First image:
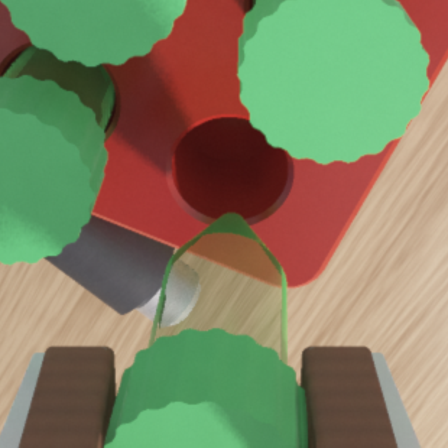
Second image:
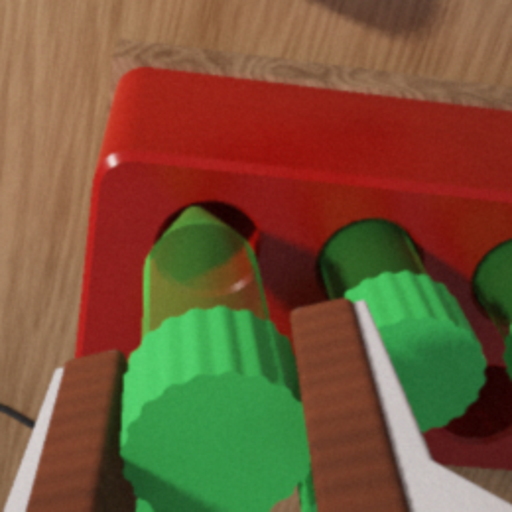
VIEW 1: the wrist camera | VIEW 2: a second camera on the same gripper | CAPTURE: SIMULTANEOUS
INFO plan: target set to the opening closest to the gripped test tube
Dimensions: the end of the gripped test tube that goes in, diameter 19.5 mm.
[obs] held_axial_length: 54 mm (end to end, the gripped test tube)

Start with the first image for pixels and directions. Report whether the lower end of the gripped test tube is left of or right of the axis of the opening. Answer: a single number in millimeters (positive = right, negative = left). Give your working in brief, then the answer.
Leading end at x=231, y=224, opening at x=229, y=172
Gap along the axis ≈ 2.1 mm
Pushed straight in, it lands at x=231, y=218
Its miss has a component of 3.1 px right
Scale that way ≈ 5.55 px/mm
Offset = 3.1 / 5.55 = 0.6 mm
So: 0.6
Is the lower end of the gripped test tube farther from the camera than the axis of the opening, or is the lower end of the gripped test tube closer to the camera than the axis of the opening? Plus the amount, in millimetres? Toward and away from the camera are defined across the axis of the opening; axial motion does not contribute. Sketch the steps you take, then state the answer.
The first image: leading end at x=231, y=224, opening at x=229, y=172
The second image: leading end at x=195, y=217, opening at x=209, y=249
Let g be the gap along the axis, d the offset away from the first image's camera, and s the offset to the right in the first image
s ≈ 0.6 mm
In the first image it looks 9.2 mm out along the axis: 0.49 g + 0.87 d = 9.2
In the second image it looks -6.2 mm out along the axis: 0.57 g - 0.8 d + 0.18 s = -6.2
Solving: g = 2.1 mm, d = 9.4 mm
So: farther, 9.4 mm
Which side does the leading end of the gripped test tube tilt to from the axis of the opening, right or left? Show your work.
Leading end at x=231, y=224
30 mm back along its center line: x=219, y=341
If it were straight, that would be at x=229, y=341
The difference has a component of 10.2 px left
At about 7.0 px/mm, that's 10.2 / 7.0 = 1.5 mm
Its back end leans asin(1.5 / 30) = 3° that way, so its leading end points right
So: right
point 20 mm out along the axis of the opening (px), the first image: x=228, y=236
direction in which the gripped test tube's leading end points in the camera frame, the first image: [0.09, -0.32, 0.94]
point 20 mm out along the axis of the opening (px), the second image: x=213, y=317
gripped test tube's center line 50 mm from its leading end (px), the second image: x=217, y=427
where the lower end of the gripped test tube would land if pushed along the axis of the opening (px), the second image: x=194, y=211
